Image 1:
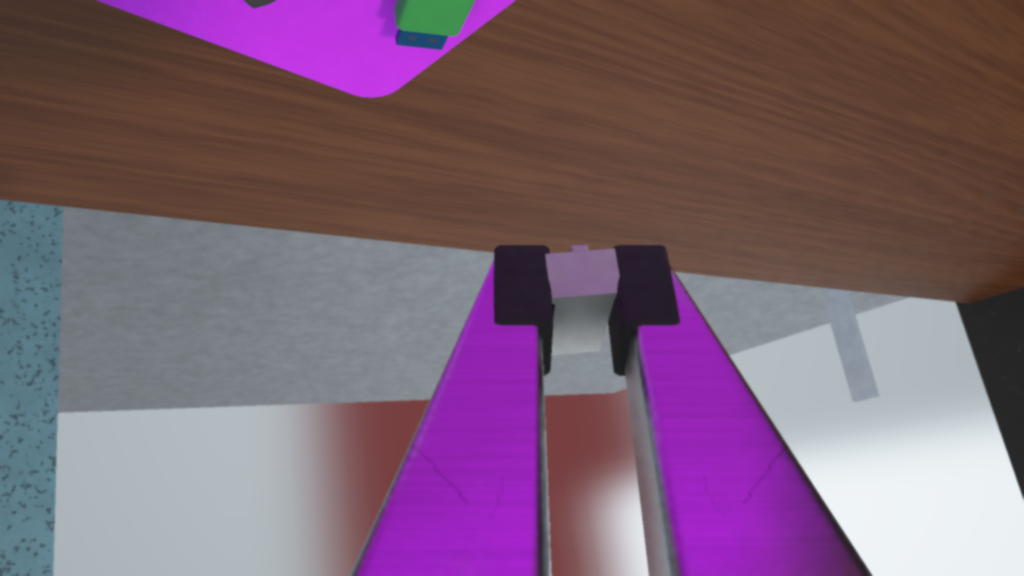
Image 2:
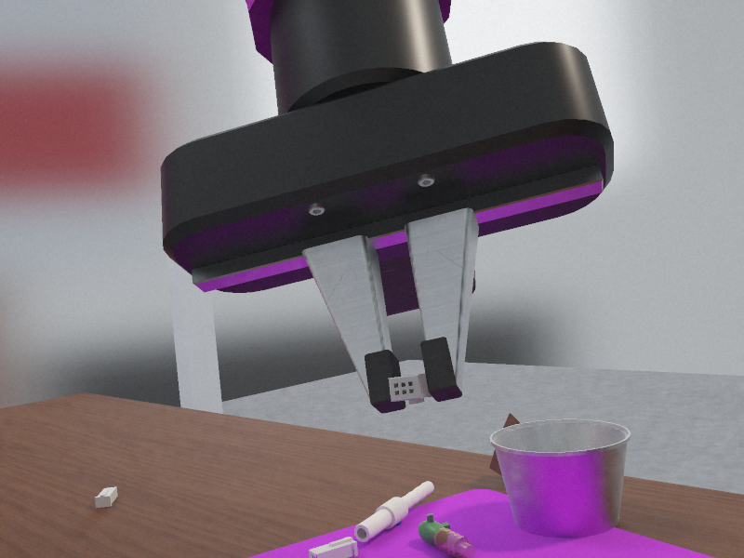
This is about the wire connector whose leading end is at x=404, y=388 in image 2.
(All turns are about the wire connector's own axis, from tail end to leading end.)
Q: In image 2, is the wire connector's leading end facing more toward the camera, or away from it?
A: toward

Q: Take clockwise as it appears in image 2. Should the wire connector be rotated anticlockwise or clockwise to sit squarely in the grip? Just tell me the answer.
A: anticlockwise
